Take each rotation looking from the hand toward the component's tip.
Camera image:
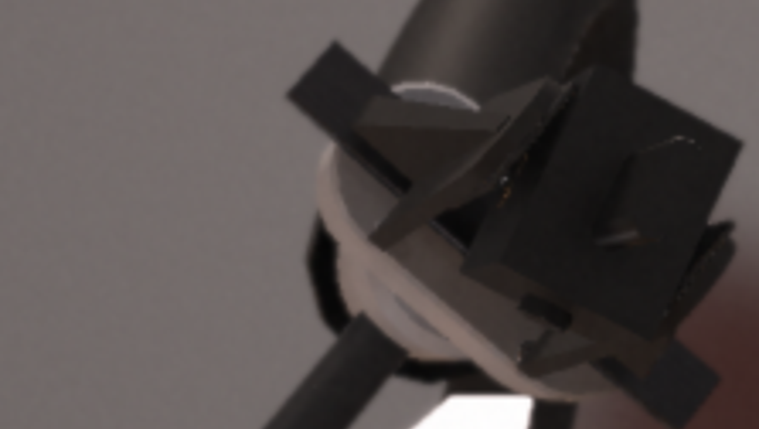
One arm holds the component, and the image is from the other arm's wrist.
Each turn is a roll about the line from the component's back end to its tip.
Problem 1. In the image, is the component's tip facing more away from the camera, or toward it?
Toward
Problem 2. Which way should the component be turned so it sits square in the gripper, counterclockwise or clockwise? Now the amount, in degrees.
Counterclockwise, 13°
